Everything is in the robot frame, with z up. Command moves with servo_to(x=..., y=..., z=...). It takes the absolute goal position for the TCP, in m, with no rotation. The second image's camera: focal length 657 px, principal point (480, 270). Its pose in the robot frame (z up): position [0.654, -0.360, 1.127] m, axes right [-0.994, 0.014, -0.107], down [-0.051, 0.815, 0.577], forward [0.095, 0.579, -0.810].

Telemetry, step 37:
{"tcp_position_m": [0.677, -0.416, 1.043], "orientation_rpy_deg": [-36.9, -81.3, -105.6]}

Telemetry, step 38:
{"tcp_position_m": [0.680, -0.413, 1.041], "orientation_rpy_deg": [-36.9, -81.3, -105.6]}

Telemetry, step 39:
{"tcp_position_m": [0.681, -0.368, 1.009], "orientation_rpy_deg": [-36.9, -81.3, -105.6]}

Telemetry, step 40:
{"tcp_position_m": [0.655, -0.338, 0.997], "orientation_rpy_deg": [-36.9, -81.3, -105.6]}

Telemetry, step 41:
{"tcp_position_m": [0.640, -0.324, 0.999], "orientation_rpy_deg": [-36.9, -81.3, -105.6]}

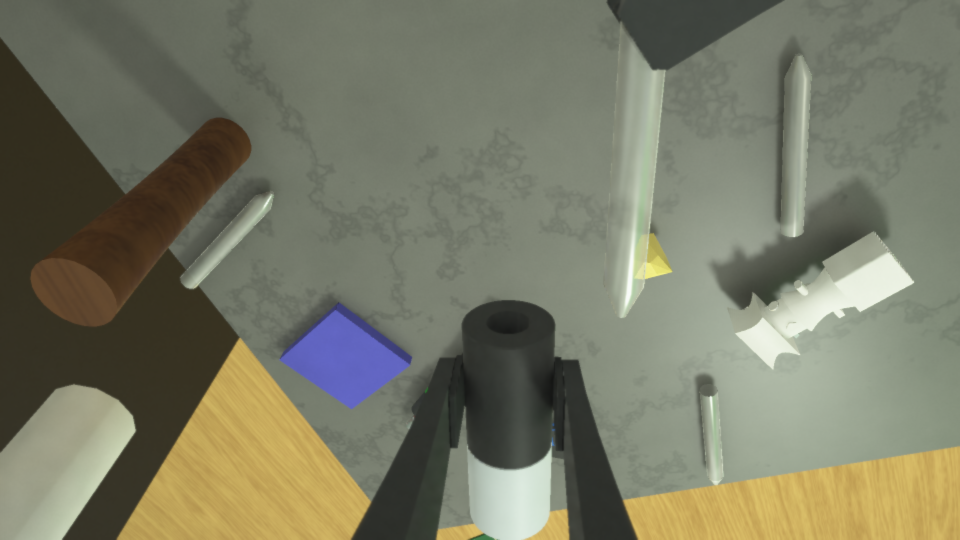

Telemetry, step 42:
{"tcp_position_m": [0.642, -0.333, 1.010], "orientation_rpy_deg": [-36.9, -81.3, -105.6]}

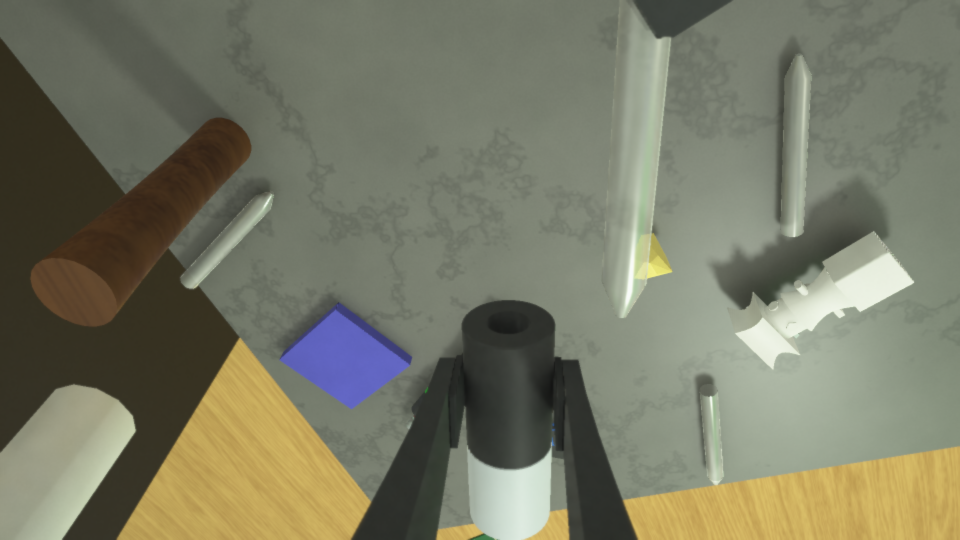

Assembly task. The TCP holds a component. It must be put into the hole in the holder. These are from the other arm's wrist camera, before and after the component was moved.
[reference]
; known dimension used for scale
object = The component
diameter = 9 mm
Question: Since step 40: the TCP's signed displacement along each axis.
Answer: [-0.013, 0.005, 0.013]

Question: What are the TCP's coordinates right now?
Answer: [0.642, -0.333, 1.010]
